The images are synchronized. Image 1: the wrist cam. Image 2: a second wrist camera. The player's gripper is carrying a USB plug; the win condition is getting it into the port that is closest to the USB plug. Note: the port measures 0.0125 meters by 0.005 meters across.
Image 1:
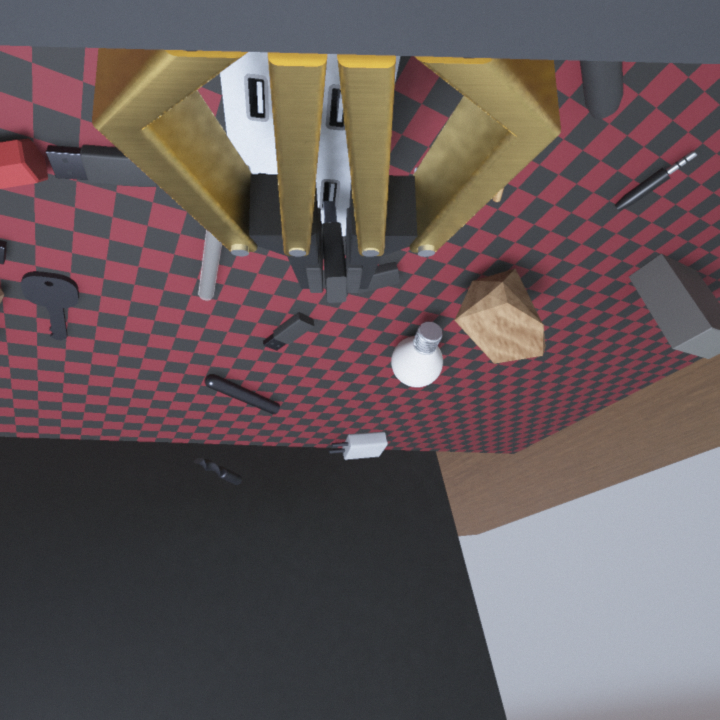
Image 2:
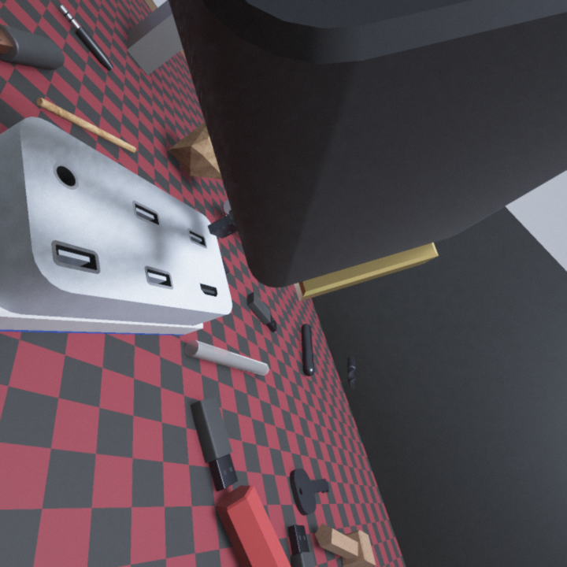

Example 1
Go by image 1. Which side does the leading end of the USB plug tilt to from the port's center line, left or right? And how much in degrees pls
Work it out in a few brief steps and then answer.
Leading end at (329, 213)
30 mm back along its center line: (335, 273)
If it were straight, that would be at (329, 272)
The difference has a component of 5.6 px right
At about 2.89 px/mm, that's 5.6 / 2.89 = 1.9 mm
Its rear end leans asin(1.9 / 30) = 4° that way, so its leading end points left
Final answer: 4° left
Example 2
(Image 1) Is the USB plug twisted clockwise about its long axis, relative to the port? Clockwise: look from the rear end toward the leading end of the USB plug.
No
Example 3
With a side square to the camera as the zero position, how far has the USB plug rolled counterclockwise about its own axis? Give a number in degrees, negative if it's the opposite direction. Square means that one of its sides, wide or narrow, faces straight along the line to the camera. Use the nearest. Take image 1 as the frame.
-3
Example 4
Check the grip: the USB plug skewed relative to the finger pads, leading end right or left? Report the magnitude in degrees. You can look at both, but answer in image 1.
4° left
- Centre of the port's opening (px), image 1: (329, 195)
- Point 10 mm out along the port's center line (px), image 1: (329, 213)
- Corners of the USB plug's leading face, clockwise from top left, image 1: (322, 200), (335, 200), (335, 225), (323, 225)
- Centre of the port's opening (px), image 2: (197, 238)
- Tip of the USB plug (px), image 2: (214, 232)
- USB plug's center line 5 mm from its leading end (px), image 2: (223, 227)
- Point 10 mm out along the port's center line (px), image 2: (215, 230)
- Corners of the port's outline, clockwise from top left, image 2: (188, 230), (203, 237), (205, 246), (191, 239)
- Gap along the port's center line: 8.7 mm
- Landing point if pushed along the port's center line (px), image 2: (199, 239)
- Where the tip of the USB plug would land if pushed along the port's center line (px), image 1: (329, 198)
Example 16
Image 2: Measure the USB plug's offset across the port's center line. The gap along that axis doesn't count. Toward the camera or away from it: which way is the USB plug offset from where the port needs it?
Away
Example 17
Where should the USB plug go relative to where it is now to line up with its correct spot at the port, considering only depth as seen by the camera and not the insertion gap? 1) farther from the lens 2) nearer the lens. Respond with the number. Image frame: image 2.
2
